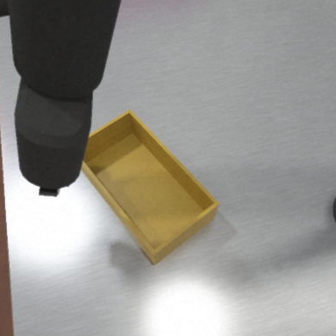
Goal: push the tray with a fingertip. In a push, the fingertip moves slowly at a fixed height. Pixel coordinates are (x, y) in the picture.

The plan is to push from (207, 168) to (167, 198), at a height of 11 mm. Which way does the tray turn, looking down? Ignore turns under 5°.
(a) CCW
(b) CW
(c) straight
b

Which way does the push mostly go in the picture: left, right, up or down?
left
